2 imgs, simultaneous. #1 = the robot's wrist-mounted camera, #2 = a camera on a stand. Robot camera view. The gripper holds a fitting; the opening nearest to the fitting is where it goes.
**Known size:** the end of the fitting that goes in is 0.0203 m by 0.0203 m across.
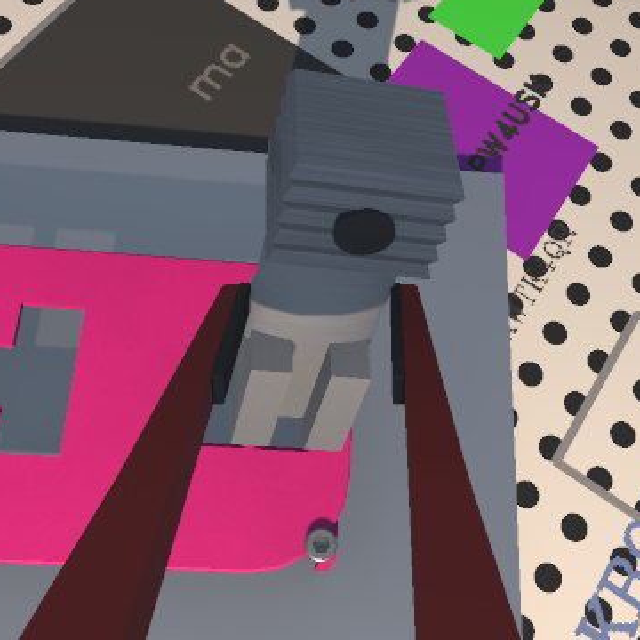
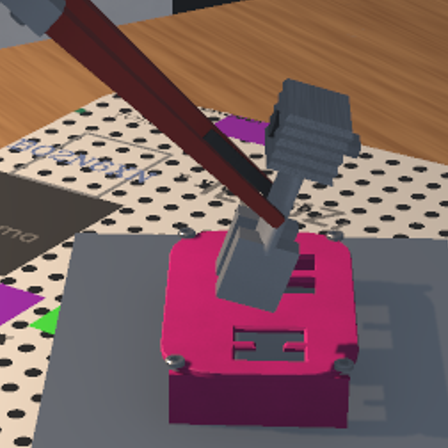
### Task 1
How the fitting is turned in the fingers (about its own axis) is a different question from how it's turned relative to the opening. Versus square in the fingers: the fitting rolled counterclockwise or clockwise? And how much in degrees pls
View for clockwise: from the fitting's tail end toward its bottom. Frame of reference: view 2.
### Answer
5° counterclockwise
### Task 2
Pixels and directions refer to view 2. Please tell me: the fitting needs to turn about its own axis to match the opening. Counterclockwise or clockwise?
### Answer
Clockwise
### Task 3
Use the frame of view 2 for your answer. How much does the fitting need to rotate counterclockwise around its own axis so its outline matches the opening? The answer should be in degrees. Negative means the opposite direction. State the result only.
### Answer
-3
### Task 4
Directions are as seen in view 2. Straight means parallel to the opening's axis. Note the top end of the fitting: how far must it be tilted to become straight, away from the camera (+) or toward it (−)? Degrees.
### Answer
7°
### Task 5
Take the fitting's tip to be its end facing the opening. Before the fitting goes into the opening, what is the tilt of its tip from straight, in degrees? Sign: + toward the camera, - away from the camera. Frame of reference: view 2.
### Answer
-7°
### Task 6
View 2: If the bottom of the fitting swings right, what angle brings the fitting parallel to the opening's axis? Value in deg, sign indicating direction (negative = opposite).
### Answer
18
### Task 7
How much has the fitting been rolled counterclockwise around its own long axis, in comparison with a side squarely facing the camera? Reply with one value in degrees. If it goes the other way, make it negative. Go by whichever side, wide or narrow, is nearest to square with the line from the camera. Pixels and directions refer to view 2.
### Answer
13
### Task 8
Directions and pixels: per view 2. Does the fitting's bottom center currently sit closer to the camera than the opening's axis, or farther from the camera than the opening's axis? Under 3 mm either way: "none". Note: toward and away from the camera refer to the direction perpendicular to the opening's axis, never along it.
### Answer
Closer
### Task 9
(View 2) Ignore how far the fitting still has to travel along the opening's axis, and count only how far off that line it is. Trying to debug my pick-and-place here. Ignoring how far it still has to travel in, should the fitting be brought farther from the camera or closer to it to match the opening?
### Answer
Farther
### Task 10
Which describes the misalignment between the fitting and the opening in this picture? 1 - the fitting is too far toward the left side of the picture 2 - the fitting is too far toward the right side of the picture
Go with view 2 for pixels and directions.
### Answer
1
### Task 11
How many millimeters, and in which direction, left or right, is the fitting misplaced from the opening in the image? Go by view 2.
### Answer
8.9 mm, left
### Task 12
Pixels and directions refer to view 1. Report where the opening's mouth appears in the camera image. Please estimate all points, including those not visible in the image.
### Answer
[254, 389]
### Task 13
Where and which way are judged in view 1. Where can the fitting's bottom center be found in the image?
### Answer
[285, 402]
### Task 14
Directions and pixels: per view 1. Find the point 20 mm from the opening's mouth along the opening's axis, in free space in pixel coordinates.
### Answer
[256, 360]
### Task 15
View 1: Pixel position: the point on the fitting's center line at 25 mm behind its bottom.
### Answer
[311, 322]
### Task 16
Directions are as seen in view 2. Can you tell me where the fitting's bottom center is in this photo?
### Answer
[244, 288]
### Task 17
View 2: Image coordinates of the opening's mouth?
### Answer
[270, 343]
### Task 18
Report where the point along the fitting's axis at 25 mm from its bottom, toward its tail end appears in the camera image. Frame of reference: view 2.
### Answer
[269, 226]
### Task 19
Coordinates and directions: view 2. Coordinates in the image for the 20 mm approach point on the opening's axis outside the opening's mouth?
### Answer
[271, 289]
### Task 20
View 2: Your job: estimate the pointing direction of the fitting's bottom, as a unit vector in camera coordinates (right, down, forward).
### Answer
[-0.27, 0.75, 0.60]
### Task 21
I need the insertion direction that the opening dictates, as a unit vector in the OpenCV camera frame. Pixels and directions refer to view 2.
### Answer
[0.02, 0.86, 0.50]
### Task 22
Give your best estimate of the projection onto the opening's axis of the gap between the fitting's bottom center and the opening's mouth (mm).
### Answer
23.2
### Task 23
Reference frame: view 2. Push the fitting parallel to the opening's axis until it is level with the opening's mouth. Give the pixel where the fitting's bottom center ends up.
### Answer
[243, 351]
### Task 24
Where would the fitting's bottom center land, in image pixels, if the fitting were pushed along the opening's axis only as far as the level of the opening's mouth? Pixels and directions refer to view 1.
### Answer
[279, 433]
